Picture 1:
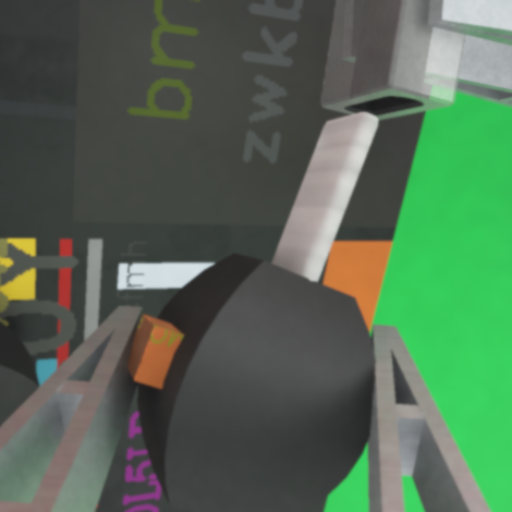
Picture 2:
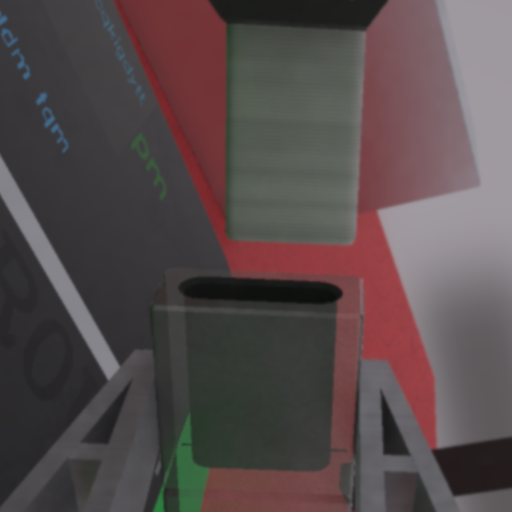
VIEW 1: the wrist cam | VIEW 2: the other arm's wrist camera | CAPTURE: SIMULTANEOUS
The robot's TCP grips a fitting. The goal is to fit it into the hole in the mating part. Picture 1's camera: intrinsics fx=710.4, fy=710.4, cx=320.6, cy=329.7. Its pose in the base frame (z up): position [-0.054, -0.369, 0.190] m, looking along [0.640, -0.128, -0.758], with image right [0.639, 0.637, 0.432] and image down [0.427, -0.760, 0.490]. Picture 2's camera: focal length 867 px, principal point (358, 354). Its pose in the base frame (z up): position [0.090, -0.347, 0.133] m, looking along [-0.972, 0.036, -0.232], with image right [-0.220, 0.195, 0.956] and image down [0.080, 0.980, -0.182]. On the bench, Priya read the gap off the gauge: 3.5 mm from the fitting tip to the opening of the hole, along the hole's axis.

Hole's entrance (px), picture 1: (381, 106)
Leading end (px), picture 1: (351, 120)
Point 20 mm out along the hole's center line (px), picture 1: (358, 246)
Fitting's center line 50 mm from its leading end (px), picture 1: (219, 464)
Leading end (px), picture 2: (290, 241)
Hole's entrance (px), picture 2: (261, 289)
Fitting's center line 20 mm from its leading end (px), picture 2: (295, 50)
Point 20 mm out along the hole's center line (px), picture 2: (260, 100)
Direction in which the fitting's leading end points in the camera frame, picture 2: [-0.05, 0.96, 0.28]
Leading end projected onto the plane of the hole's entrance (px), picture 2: (290, 269)
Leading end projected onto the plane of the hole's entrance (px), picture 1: (355, 94)
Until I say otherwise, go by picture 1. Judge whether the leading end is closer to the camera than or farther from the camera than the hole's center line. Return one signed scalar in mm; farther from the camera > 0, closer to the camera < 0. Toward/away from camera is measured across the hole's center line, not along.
-4.9
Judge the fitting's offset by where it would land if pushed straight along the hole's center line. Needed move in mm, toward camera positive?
-4.9 mm
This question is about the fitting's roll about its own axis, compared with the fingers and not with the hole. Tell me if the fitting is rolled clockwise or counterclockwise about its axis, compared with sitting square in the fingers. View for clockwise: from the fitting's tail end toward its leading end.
Clockwise
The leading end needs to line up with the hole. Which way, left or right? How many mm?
Right, 3.9 mm
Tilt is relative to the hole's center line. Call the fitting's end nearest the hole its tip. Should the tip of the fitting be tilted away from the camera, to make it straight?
No
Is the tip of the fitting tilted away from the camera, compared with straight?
Yes
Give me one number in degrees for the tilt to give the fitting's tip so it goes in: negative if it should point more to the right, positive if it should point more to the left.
+12°
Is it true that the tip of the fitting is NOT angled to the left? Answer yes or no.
yes
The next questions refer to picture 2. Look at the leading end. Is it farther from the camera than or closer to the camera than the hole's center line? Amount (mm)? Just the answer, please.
Farther, 5.4 mm
